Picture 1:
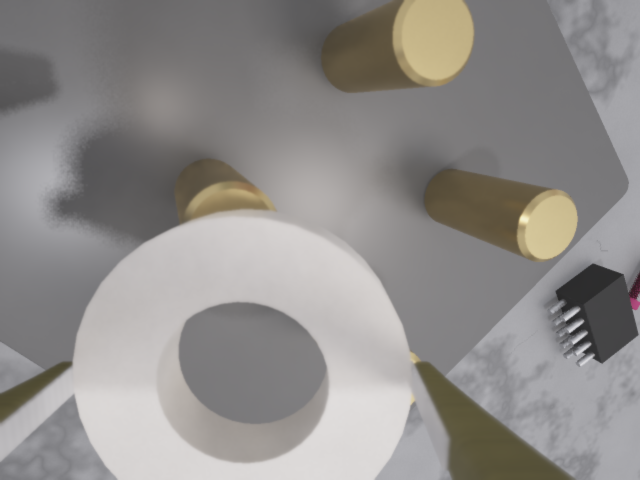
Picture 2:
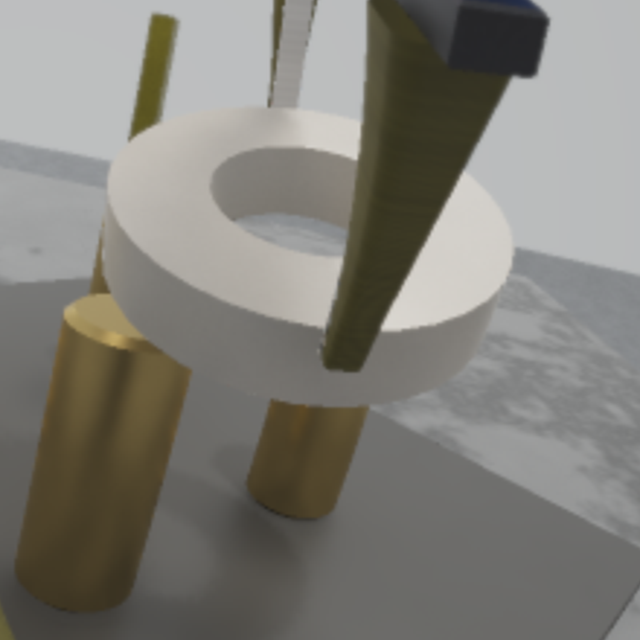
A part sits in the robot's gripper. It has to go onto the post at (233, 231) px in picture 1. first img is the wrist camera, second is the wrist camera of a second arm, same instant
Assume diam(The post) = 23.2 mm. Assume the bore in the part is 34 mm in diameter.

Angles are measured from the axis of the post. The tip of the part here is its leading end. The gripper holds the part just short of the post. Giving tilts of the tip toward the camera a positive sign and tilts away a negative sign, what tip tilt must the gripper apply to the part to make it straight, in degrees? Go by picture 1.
+13°
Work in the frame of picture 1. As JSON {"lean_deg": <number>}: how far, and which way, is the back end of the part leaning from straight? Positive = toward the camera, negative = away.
{"lean_deg": 13}
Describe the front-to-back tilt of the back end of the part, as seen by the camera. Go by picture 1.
Leaning toward the camera
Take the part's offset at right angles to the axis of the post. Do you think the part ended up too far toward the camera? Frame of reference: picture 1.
No
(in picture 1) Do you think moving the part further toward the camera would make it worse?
No
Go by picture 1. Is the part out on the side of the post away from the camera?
Yes
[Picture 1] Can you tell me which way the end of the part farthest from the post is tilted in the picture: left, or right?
Left
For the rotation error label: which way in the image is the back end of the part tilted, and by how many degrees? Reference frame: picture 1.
Left, 15°
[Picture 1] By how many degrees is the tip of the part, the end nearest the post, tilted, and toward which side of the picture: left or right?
15° to the right
